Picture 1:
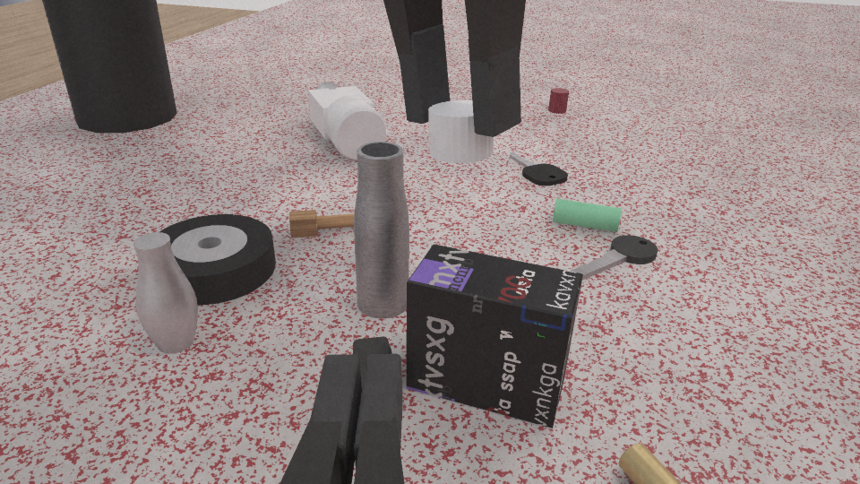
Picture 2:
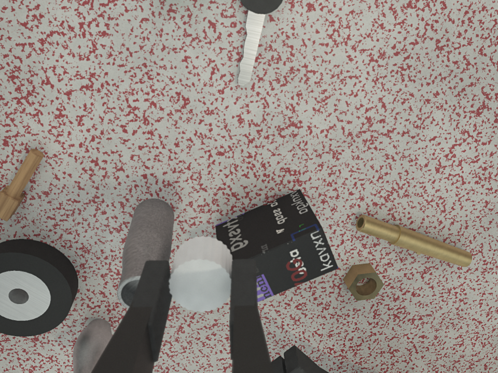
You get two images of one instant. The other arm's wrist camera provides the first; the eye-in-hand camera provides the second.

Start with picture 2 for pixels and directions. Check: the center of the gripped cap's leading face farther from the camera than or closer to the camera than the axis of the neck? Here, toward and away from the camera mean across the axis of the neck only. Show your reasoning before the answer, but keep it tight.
Picture 2: leading end at [203, 261], neck at [138, 294]
Picture 1: leading end at [461, 152], neck at [380, 149]
Let g be the gap along the axis, d the offset away from picture 2's camera, and s the offset to the right in picture 2
s ≈ 23.9 mm
In picture 2 it looks -15.4 mm out along the axis: 0.6 g + 0.79 d - 0.09 s = -15.4
In picture 1 it looks -1.2 mm out along the axis: 0.93 g - 0.21 d - 0.3 s = -1.2
Solving: g = 2.2 mm, d = -18.5 mm
=> Closer

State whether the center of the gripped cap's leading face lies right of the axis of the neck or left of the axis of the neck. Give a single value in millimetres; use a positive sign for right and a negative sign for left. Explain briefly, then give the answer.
Leading end at [203, 261], neck at [138, 294]
Gap along the axis ≈ 2.2 mm
Pushed straight on, it lands at [203, 258]
Its miss has a component of 61.3 px right
Scale that way ≈ 2.56 px/mm
Offset = 61.3 / 2.56 = 23.9 mm
=> 23.9
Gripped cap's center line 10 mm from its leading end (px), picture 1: [461, 125]
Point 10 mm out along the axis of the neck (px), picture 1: [379, 123]
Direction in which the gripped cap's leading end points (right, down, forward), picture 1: [0.04, 0.89, 0.45]
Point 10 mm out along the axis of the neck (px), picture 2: [135, 310]
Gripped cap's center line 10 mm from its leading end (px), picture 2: [201, 276]
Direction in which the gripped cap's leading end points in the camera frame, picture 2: [-0.03, -0.38, 0.93]
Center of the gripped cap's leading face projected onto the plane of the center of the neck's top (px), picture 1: [461, 158]

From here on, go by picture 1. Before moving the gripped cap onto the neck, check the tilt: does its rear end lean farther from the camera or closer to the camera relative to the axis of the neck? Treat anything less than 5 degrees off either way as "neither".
neither
